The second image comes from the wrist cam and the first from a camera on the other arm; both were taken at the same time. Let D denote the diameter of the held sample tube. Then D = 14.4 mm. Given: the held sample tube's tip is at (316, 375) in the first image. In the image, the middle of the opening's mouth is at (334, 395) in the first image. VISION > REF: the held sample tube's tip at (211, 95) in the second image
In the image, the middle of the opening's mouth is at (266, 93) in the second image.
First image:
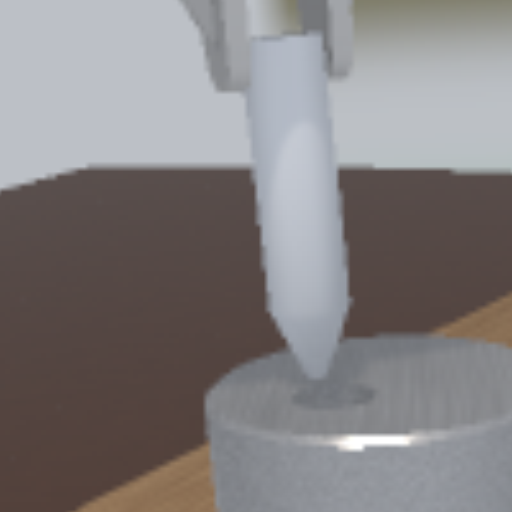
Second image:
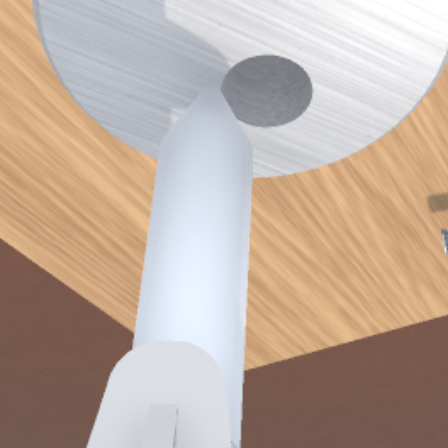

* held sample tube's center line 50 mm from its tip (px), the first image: (287, 100)
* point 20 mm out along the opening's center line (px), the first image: (324, 285)
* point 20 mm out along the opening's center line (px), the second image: (264, 184)
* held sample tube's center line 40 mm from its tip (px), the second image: (193, 301)
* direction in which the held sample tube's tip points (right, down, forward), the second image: [0.05, -0.85, 0.53]
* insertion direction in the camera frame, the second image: [0.04, -0.84, 0.54]
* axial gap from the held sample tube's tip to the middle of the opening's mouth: 1.5 mm
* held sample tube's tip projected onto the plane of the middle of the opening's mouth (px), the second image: (212, 89)
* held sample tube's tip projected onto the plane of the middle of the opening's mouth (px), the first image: (317, 383)
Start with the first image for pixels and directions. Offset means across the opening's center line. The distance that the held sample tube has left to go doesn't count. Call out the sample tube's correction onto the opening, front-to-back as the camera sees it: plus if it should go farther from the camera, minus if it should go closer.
-8.4 mm
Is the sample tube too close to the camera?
No.
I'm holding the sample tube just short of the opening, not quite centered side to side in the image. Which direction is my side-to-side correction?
Rightward.
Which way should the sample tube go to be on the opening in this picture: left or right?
right
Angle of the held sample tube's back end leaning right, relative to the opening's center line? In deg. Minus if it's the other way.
-1
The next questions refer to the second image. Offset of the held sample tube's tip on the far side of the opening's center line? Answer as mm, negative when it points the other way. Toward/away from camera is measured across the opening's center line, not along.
-0.2
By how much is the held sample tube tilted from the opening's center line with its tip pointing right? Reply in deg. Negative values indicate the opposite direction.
1
